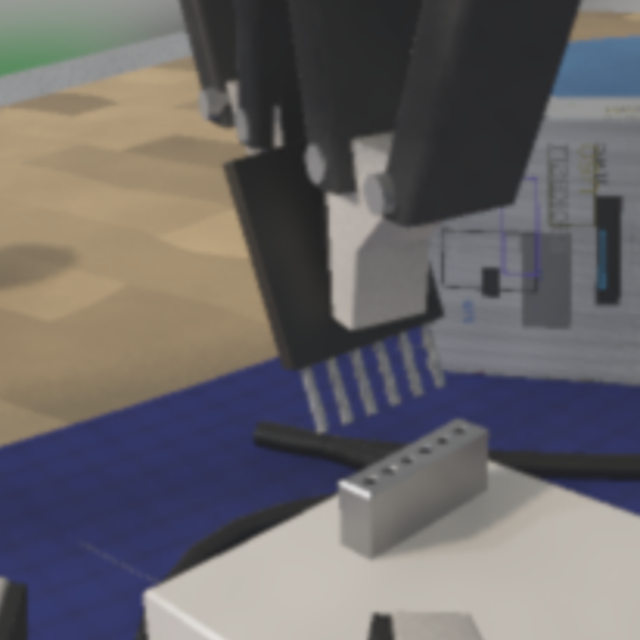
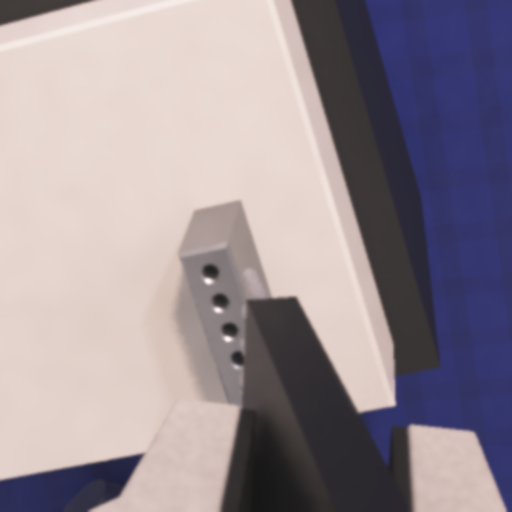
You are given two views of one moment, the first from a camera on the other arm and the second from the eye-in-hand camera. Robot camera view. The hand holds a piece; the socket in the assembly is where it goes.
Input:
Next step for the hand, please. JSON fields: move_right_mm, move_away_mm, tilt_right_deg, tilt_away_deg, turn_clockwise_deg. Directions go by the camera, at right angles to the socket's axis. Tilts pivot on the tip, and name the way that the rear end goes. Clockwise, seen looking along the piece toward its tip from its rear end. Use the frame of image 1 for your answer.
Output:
{"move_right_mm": 4.1, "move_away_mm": -0.1, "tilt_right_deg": 14, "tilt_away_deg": -14, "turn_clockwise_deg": -19}
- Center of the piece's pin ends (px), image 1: (383, 407)
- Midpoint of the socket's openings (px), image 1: (416, 454)
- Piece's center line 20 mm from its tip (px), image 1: (341, 262)
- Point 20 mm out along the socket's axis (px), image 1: (413, 316)
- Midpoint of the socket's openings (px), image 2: (234, 345)
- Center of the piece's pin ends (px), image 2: (245, 360)
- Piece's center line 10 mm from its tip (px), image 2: (268, 421)
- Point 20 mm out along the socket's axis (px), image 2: (200, 491)
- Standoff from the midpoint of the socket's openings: 7.1 mm
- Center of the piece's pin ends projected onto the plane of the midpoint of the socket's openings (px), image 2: (254, 317)
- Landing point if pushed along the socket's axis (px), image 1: (384, 455)

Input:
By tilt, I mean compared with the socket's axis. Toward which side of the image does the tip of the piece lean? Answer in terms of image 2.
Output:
Left
